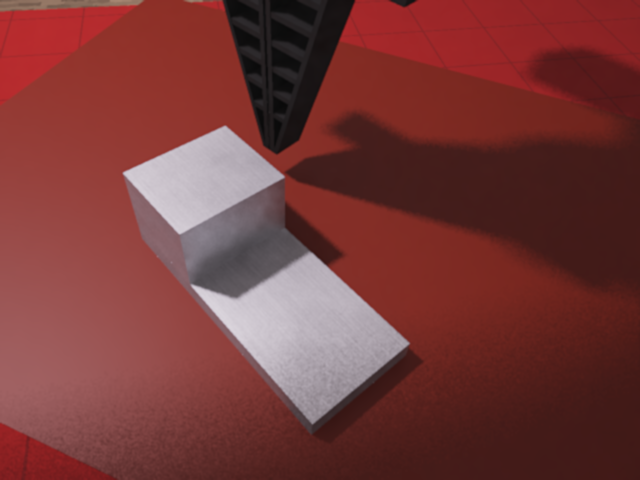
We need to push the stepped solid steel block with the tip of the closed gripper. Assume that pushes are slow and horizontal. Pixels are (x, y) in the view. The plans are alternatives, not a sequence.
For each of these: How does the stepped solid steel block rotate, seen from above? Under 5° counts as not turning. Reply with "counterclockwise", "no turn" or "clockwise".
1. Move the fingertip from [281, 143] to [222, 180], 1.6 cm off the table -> counterclockwise
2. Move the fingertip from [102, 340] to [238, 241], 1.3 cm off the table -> no turn
